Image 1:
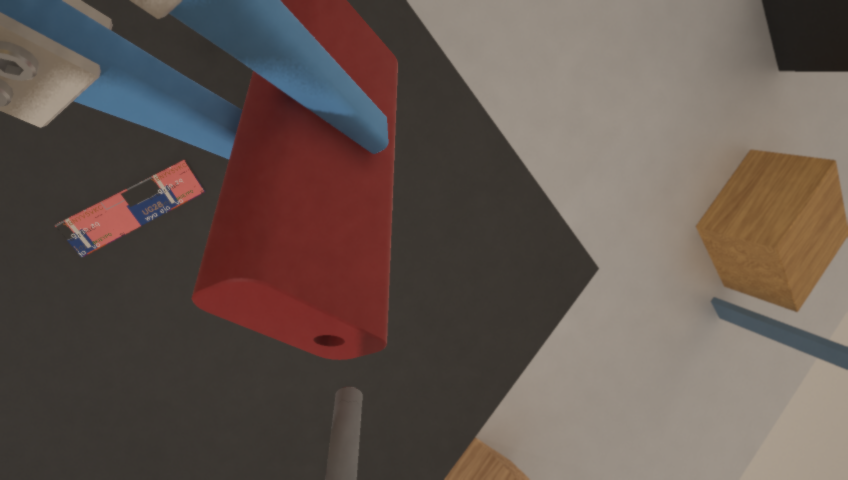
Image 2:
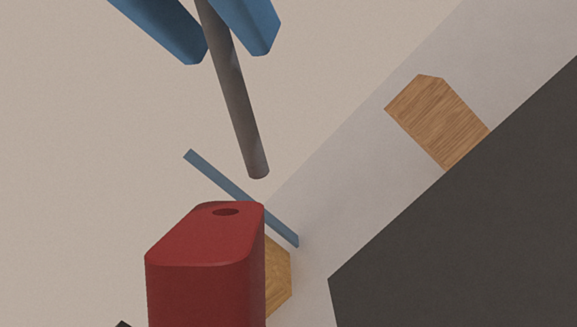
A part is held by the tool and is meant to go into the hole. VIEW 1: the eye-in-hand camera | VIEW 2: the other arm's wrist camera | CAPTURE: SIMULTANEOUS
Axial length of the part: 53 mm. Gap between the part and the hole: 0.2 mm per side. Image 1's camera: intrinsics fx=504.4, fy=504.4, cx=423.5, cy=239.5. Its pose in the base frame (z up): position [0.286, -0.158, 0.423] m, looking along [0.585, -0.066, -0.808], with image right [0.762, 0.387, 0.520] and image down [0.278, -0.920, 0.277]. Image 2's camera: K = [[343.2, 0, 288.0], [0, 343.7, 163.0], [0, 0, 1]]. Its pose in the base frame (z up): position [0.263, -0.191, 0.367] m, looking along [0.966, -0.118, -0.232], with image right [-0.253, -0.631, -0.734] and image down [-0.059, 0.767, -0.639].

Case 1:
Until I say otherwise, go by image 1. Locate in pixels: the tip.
[349, 392]

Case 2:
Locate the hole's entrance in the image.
[329, 340]

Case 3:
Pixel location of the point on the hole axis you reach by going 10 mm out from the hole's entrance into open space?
[322, 405]

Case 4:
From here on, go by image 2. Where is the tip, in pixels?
[259, 175]

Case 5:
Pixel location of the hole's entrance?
[225, 211]

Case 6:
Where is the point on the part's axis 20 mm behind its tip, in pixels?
[232, 83]

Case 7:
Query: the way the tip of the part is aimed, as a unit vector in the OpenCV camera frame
[0.23, 0.89, 0.39]

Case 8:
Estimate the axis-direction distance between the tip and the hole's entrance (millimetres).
5

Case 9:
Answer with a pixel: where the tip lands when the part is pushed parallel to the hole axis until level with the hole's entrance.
[260, 197]

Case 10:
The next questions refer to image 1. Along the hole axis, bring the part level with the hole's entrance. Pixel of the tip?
[351, 365]

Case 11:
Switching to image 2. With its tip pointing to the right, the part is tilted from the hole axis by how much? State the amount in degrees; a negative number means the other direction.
15.1

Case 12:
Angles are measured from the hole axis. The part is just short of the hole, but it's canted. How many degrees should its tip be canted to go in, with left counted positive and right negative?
+15.1°

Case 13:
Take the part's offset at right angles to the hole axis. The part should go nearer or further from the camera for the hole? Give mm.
Nearer, 10 mm.

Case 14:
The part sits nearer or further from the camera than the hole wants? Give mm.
Further, 10 mm.

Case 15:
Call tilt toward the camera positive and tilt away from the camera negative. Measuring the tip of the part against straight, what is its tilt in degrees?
-13.8°

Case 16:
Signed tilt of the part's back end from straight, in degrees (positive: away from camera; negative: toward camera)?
-13.8°
